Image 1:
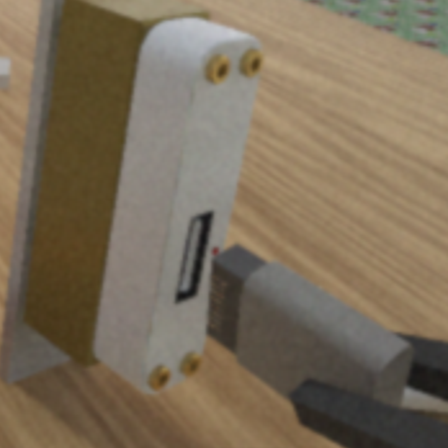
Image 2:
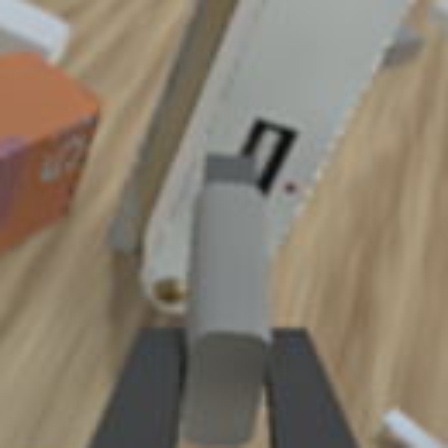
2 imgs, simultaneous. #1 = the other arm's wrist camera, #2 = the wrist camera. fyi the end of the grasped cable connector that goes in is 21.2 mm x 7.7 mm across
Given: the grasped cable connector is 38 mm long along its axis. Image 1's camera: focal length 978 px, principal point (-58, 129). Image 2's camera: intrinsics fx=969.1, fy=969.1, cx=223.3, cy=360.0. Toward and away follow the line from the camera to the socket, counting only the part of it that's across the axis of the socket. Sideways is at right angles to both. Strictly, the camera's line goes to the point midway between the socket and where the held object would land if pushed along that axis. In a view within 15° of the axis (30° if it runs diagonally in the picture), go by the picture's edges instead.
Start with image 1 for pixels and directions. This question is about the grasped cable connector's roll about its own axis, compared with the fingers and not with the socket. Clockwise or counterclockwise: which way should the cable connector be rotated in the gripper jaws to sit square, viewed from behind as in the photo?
Counterclockwise
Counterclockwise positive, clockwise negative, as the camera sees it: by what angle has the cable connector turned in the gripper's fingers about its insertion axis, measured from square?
-6.0°
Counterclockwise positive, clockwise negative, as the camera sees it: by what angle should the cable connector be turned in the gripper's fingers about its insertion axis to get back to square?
6.0°
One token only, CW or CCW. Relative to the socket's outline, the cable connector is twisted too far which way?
CCW
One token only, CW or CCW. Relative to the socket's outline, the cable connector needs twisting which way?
CW
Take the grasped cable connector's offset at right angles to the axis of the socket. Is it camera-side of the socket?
Yes.
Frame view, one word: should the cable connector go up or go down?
up
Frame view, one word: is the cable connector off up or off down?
down
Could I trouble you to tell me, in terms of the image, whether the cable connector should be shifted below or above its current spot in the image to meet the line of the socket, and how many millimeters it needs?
Above, 2.9 mm
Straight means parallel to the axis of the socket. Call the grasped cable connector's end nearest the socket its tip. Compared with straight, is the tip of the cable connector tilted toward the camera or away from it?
The tip is tilted 2.1° toward the camera.
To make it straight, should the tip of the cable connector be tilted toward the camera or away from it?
The tip should be tilted 2.1° away from the camera.
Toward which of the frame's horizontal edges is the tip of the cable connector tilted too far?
Toward the top edge
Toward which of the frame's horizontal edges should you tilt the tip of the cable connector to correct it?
Toward the bottom edge
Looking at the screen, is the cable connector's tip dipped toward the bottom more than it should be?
No
